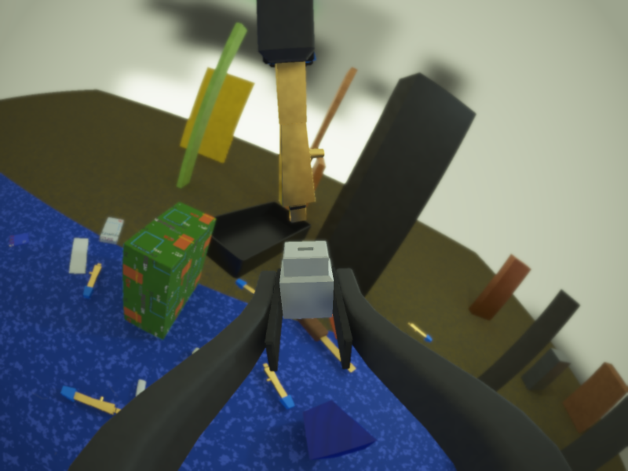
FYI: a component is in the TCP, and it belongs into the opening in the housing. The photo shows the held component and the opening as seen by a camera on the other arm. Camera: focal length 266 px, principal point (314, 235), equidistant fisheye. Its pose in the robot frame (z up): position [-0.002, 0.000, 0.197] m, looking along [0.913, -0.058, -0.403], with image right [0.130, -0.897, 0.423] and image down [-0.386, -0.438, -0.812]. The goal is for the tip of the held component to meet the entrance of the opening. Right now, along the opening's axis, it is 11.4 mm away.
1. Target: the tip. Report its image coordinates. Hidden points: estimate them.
(298, 220)

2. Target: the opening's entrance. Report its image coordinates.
(305, 248)

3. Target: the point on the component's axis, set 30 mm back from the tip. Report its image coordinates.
(292, 106)

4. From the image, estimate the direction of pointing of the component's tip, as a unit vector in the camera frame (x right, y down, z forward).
[0.03, 0.85, 0.52]

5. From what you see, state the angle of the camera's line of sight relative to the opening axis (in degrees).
60.8 degrees

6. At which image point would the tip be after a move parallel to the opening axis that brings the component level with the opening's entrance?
(299, 256)

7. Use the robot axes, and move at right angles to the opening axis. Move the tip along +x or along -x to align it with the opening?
+x

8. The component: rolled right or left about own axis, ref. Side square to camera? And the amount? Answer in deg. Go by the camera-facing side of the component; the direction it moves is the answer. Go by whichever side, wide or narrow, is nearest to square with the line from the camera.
Can't tell exactly from this view: probably between 4.0 degrees left and 26.0 degrees right. A closer look or another angle would help.

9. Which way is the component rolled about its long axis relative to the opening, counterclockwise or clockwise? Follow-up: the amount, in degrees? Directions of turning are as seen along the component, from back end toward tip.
Unclear from this view: probably between 1.0 degrees counterclockwise and 31.0 degrees counterclockwise. I'd look again from closer, or from another side.

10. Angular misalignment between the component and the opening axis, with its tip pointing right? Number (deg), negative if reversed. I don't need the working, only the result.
+1.2

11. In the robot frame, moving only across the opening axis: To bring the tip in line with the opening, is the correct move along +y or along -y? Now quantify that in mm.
-y, 0.7 mm

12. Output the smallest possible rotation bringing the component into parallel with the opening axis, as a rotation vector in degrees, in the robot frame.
[0, 5, -2]

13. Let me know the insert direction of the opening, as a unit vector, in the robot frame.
[0.06, -0.43, -0.90]

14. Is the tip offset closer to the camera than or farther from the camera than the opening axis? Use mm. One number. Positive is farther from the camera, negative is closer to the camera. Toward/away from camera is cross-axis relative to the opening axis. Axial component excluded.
-4.6

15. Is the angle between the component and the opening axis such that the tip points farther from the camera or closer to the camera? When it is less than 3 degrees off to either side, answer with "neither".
farther

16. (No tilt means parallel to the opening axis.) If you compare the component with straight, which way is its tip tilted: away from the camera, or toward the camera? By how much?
Away from the camera, 5.1 degrees

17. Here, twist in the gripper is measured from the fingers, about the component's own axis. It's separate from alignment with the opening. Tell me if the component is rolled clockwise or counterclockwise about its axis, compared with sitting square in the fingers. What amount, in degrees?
Can't tell exactly from this view: somewhere between 9.0 degrees clockwise and 21.0 degrees counterclockwise. I'd look again from closer, or from another side.

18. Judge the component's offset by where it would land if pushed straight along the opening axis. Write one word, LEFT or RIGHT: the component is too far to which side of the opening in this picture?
LEFT

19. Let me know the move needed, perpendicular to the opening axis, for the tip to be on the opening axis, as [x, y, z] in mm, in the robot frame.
[4.8, -0.7, 0.7]

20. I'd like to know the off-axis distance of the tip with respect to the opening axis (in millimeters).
4.9 mm
